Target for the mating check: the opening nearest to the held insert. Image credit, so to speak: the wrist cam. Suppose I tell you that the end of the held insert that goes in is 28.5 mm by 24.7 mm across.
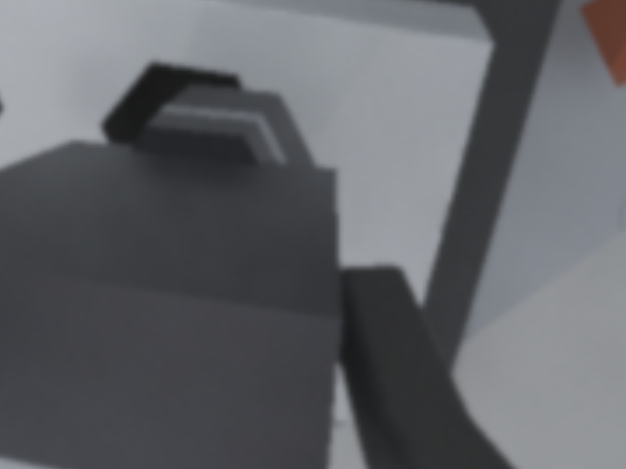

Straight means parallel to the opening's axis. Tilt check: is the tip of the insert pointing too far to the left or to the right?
right
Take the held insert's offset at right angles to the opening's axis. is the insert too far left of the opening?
no
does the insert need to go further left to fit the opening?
yes
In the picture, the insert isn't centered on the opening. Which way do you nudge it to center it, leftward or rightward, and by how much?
Leftward, 9 mm
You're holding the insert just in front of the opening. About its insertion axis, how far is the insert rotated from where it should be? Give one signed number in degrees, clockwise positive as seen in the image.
-8°
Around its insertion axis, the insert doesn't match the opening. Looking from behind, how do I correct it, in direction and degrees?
Clockwise by 8°
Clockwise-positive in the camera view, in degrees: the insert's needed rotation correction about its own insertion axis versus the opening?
8°
